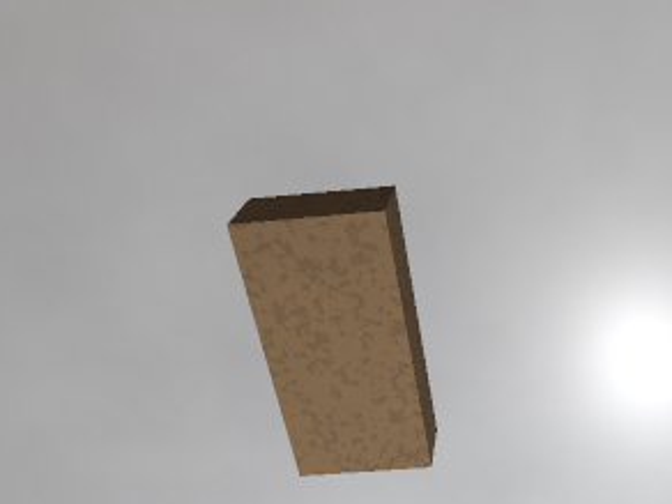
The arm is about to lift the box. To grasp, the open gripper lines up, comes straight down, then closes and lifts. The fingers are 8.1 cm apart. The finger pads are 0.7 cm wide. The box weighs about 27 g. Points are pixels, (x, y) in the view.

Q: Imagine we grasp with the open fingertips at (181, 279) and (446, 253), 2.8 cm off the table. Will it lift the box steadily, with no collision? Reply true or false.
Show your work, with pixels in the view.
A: Way in: clear.
Between the pads: nothing. They close 0.5 cm short of it.
Answer: false
